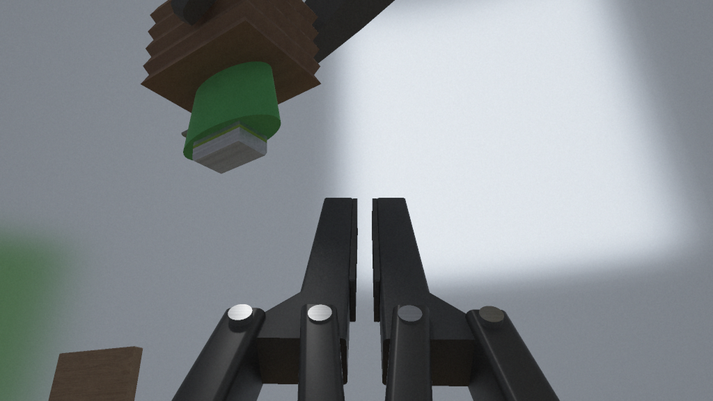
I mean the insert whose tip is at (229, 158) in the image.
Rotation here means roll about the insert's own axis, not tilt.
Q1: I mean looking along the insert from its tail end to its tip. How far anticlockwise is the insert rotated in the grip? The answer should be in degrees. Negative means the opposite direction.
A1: -11
